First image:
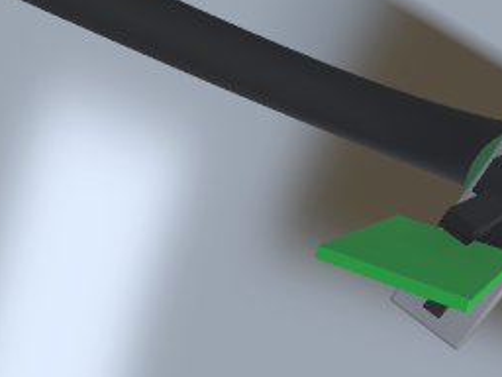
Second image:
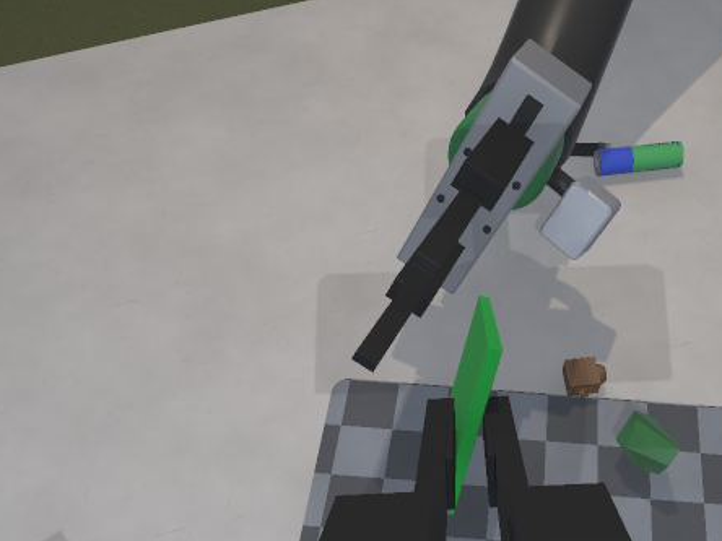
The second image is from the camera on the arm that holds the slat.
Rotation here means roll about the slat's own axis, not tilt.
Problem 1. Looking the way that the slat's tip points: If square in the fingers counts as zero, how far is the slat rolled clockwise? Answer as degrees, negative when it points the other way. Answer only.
17.7
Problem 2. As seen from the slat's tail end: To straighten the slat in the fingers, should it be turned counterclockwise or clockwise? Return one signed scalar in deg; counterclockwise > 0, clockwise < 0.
17.7
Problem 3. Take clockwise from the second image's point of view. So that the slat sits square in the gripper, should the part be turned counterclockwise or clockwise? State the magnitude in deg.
Counterclockwise, 17.7°
